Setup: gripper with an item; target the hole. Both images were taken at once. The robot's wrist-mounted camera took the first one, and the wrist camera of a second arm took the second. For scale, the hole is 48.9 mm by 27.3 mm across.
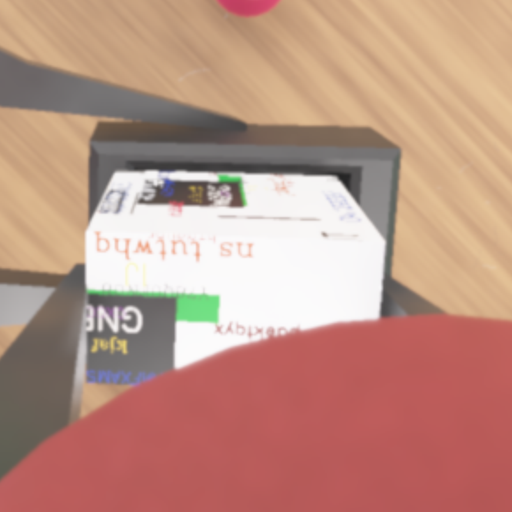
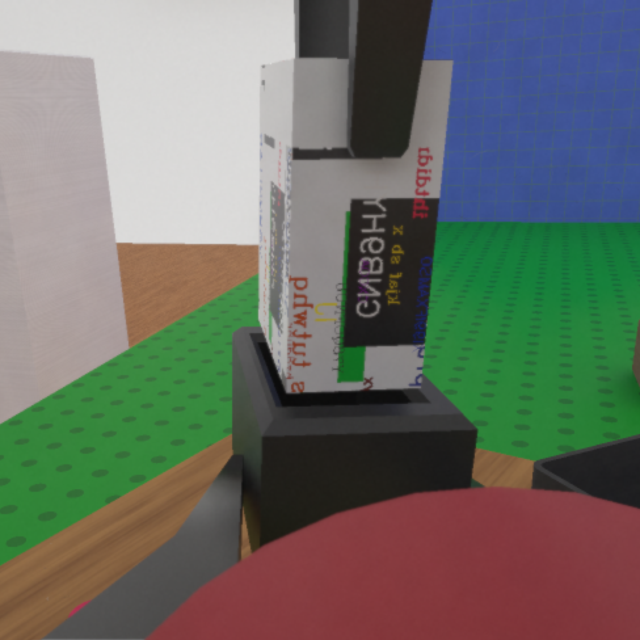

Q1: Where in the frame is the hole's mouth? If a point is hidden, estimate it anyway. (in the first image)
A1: [240, 230]

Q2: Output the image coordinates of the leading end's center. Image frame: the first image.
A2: [222, 232]

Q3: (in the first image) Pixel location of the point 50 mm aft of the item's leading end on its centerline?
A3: [229, 299]

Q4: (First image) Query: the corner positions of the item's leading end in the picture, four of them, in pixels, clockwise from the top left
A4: [116, 170], [335, 177], [328, 293], [114, 285]

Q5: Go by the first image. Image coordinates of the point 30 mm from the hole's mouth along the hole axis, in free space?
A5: [252, 268]

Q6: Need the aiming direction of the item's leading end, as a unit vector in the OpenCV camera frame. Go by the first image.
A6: [0.08, -0.21, 0.97]

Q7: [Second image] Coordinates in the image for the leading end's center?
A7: [329, 349]

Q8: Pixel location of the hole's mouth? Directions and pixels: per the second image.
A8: [327, 363]

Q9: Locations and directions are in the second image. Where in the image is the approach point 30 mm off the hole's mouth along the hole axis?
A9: [334, 231]

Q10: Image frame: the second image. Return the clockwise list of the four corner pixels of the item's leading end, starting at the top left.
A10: [258, 319], [361, 316], [420, 388], [286, 393]

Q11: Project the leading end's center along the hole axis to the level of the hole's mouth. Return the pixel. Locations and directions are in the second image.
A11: [328, 369]

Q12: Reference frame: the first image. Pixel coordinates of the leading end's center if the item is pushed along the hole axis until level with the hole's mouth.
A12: [221, 227]

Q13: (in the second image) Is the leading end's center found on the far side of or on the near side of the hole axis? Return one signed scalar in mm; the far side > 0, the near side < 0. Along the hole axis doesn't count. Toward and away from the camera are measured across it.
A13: -4.4

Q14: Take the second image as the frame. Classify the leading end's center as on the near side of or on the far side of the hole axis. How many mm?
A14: near side, 4.4 mm

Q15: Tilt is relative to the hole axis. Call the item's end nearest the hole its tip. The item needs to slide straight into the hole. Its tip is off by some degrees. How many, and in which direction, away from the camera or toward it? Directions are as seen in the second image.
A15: 2.4 degrees, away from the camera.

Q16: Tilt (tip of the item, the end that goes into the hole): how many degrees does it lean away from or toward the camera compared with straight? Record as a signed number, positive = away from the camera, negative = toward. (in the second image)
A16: 2.4°

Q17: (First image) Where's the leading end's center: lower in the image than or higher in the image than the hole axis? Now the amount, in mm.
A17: higher, 0.9 mm
